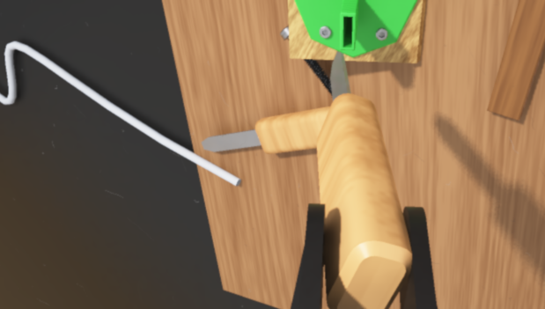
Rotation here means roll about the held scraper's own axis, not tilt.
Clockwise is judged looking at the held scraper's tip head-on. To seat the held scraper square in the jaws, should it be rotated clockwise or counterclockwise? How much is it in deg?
20 degrees clockwise
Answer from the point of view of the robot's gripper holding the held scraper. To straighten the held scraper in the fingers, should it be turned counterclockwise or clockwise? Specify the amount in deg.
20 degrees counterclockwise
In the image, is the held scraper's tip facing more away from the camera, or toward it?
Away
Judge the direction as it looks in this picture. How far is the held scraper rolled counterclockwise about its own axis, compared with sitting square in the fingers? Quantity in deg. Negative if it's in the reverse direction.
-20
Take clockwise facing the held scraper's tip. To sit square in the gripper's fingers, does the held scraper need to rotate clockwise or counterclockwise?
Clockwise
